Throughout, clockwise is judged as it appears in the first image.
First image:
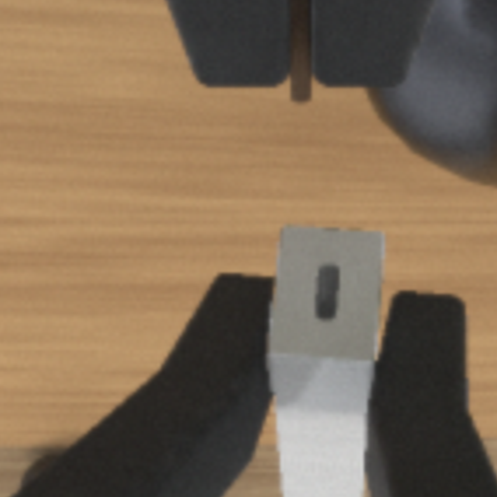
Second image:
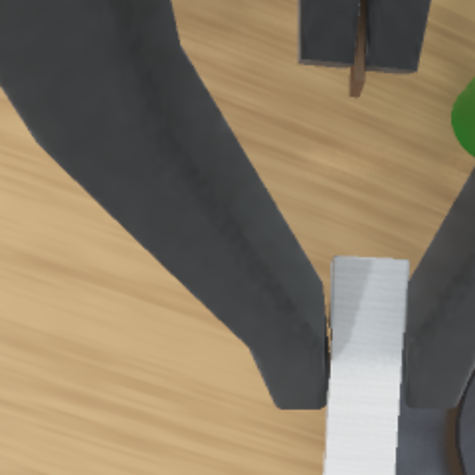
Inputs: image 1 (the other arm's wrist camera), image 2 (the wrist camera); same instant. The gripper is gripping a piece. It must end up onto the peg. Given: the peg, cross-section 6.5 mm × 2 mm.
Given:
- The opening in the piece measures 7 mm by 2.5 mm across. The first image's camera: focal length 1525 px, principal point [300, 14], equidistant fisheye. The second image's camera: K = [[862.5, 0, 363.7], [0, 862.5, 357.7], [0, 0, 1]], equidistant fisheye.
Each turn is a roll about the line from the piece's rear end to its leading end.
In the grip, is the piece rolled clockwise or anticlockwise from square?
anticlockwise
